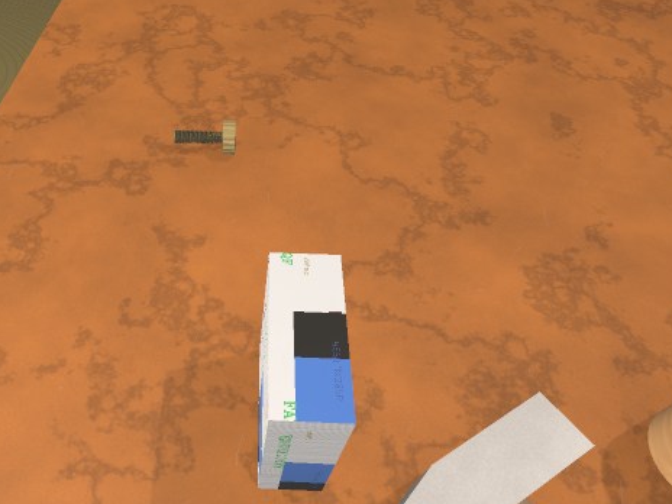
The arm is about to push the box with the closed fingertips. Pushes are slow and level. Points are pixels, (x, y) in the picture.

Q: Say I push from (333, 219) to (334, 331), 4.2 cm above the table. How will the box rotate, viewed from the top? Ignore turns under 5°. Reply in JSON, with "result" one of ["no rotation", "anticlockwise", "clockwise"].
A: {"result": "clockwise"}
